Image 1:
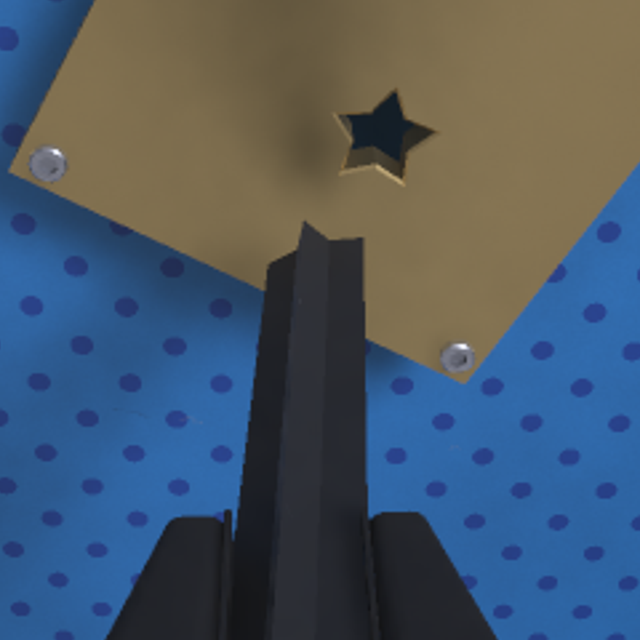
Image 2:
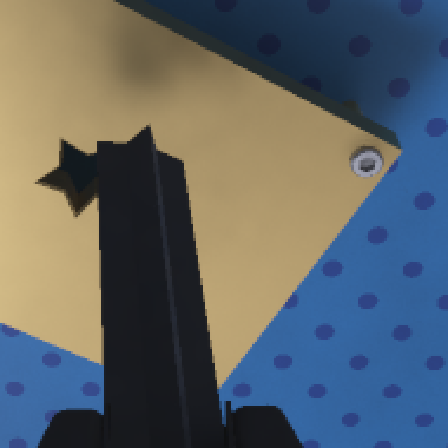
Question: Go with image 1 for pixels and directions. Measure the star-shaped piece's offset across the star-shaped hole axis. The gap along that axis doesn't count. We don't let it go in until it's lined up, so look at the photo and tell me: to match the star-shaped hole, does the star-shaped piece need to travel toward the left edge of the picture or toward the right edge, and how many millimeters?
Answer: Toward the right edge, 13.0 mm
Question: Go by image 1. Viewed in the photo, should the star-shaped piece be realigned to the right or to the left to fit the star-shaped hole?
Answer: Right
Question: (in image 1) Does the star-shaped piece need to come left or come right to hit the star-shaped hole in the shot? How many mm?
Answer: Right, 13.0 mm
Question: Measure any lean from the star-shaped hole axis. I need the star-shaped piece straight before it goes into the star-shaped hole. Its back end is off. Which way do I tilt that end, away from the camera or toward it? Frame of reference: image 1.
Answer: Away from the camera.
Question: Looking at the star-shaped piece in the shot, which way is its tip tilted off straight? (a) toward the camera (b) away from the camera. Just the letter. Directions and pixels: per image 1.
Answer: b
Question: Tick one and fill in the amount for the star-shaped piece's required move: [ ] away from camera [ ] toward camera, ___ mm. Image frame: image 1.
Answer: Toward camera, 12.7 mm
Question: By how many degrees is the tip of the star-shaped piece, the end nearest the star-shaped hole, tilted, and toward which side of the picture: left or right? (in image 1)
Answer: 3° to the right
